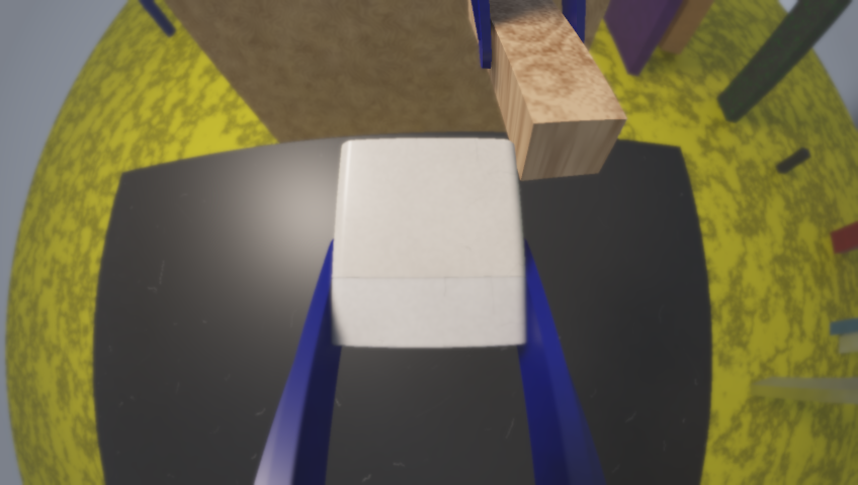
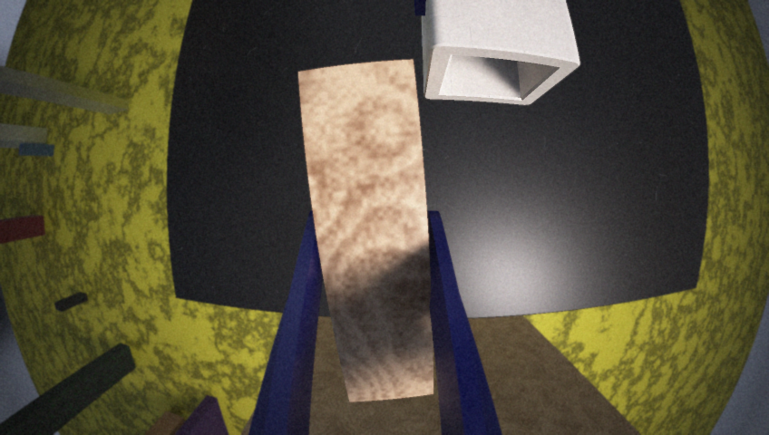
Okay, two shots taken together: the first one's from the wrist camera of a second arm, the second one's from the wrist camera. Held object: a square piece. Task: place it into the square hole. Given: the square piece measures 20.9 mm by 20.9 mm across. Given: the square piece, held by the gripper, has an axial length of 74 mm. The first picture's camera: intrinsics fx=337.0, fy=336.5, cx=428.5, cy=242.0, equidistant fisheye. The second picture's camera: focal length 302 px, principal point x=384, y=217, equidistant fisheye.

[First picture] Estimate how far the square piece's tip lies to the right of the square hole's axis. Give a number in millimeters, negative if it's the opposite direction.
32.1
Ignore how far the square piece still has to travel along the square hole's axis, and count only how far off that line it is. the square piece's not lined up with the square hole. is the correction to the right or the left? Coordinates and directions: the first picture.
to the left
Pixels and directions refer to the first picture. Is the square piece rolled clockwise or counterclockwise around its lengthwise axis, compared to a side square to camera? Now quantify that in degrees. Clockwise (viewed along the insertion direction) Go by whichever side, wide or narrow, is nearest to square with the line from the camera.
counterclockwise, 26 degrees
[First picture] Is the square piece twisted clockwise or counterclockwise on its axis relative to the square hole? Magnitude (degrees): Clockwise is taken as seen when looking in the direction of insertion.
clockwise, 6 degrees
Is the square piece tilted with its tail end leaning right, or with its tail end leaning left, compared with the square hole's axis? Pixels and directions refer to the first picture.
left
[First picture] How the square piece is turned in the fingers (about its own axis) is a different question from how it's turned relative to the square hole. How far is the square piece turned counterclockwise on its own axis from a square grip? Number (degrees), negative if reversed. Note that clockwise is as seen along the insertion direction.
0
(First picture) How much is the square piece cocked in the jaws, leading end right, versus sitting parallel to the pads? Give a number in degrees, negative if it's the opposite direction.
6
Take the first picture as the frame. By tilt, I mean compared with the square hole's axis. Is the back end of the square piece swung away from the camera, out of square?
Yes
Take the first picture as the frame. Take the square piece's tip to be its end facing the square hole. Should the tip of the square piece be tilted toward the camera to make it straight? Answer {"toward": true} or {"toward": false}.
{"toward": false}
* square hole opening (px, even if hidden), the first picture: x=428, y=173
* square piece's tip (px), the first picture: x=571, y=151
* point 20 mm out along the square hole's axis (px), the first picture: x=428, y=101
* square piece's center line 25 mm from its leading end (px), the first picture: x=540, y=76
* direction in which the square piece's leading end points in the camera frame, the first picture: [0.09, 0.92, -0.37]
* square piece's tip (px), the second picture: x=357, y=77
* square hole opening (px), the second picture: x=493, y=81
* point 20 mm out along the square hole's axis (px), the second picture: x=497, y=162
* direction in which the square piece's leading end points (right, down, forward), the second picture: [-0.09, -0.97, -0.22]
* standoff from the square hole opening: 2.9 mm
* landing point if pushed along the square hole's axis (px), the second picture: x=358, y=65
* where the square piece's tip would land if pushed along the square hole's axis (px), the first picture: x=573, y=163
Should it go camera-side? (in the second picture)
No.
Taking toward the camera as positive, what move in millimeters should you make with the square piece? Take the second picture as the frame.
-9.8 mm
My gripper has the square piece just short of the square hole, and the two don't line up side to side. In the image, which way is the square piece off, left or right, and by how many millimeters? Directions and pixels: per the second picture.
Left, 30.6 mm
